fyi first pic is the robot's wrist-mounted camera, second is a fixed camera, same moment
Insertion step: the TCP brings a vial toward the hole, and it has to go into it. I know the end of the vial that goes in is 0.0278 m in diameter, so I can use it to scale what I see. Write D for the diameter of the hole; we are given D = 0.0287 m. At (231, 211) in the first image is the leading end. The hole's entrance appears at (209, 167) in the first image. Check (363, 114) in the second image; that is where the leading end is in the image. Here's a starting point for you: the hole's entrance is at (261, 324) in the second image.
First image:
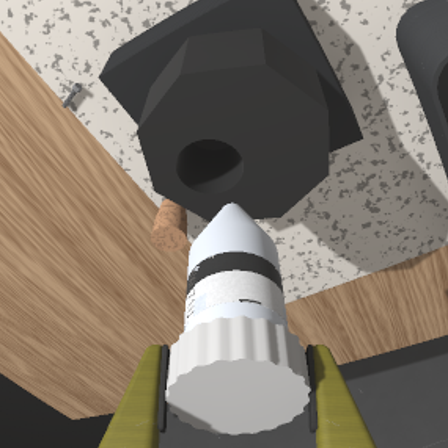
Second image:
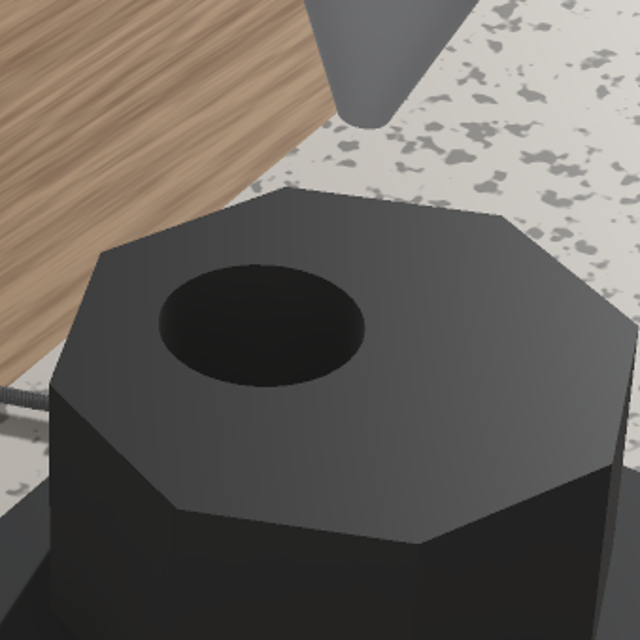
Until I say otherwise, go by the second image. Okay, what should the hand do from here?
Tilt the vial's rear end 6 degrees left, pivoting on its leading end. Move the vial 0.0124 m left and 0.0043 m farther from the camera. Then push it straight in.
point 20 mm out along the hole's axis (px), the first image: (207, 197)
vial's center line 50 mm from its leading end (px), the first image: (235, 318)
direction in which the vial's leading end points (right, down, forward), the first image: [-0.03, -0.66, 0.75]
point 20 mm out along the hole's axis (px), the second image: (266, 204)
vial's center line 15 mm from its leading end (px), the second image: (381, 15)
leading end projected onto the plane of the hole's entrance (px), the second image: (350, 347)
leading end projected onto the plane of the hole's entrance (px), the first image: (232, 150)
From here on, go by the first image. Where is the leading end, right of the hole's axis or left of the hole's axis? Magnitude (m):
right, 0.0092 m
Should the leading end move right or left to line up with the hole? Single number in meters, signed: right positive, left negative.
-0.0092
